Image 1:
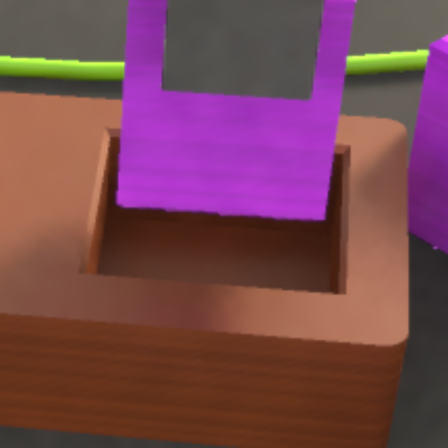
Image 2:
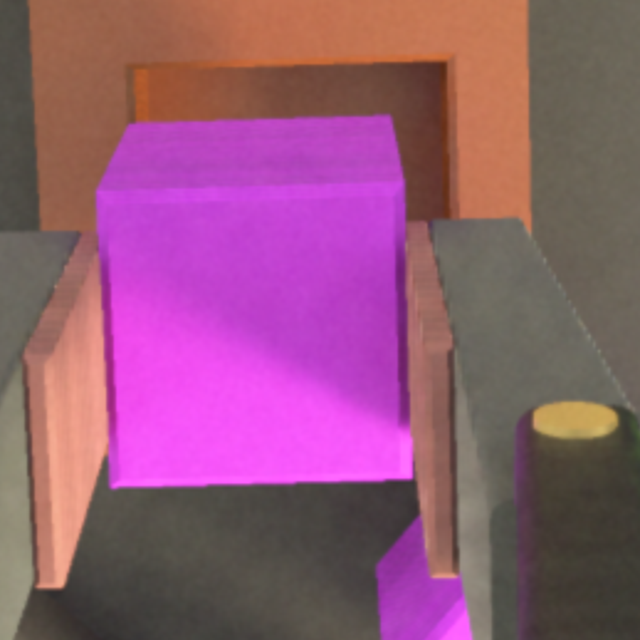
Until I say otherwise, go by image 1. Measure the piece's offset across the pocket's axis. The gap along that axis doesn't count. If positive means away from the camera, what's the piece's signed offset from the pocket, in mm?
-2.9 mm
